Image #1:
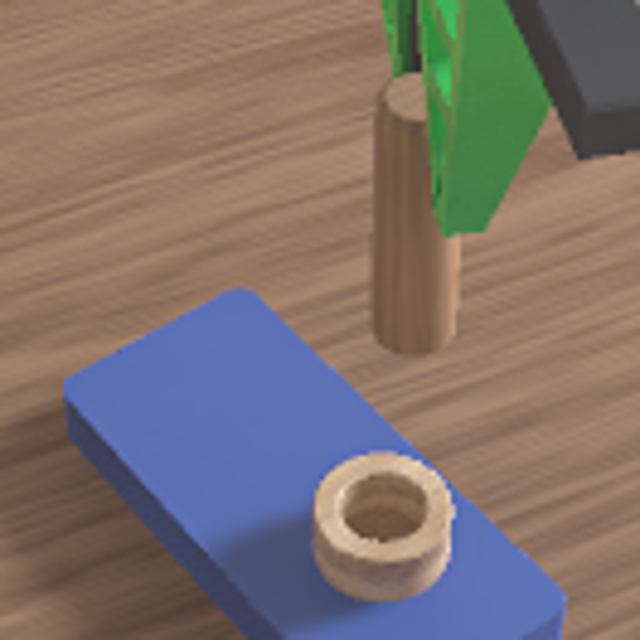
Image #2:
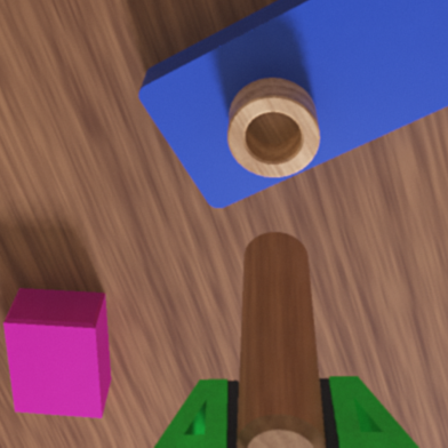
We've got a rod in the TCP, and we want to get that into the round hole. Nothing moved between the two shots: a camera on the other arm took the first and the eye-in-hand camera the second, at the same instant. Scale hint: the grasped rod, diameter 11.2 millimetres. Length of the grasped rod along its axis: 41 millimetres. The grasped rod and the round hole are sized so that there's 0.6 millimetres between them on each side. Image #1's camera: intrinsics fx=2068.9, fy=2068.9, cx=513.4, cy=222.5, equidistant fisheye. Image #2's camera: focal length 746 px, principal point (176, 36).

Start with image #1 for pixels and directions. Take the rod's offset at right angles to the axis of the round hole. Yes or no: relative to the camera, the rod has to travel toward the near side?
Yes
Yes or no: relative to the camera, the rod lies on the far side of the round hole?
Yes
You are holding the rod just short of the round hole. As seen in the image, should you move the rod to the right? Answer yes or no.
No
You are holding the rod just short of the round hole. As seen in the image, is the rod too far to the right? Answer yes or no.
Yes
